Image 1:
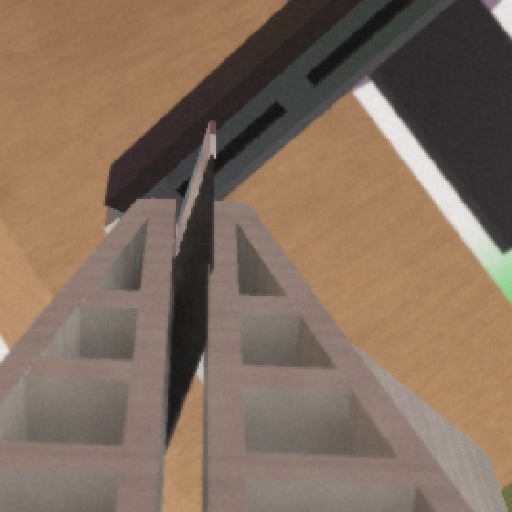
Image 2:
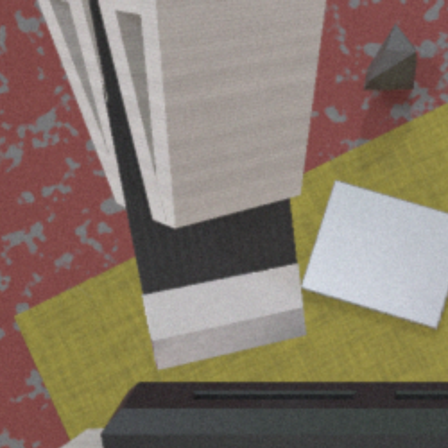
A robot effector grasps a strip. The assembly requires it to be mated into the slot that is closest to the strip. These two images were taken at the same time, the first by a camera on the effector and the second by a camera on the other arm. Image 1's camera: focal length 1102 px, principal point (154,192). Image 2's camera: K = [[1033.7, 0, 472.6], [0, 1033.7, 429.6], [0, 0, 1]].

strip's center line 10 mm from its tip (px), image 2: (222,278)
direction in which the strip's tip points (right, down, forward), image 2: [0.03, 0.87, 0.49]
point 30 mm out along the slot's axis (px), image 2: (249,165)

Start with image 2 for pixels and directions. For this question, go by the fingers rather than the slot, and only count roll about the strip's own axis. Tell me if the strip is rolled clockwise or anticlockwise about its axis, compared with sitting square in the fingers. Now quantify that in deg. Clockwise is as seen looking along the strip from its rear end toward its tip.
14.2 degrees clockwise
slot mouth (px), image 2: (273,395)
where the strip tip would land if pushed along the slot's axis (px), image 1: (193,163)
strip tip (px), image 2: (233,350)

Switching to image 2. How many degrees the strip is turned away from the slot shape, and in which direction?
29.2° counterclockwise
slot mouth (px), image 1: (229,152)
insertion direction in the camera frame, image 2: [0.00, 0.87, 0.49]
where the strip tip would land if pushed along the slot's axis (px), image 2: (238,387)
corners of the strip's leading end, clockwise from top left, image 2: (157,367), (303,332), (305,335), (158,369)

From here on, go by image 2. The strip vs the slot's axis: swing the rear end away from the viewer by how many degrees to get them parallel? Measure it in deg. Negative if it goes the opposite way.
0.1
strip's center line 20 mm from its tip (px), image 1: (191,254)
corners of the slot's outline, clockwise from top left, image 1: (175,191), (276,102), (285,111), (184,199)
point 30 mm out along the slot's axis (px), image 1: (235,258)

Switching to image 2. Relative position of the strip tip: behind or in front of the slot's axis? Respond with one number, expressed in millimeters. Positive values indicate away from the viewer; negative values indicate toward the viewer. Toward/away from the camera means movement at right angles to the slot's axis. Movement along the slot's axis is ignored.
3

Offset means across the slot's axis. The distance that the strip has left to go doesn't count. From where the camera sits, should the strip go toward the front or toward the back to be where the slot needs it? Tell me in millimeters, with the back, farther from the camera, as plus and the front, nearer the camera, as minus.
-3 mm
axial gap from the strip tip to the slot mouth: 5 mm
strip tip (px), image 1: (193,179)

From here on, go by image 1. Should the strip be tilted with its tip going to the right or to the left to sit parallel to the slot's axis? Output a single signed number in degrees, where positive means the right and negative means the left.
-0.8
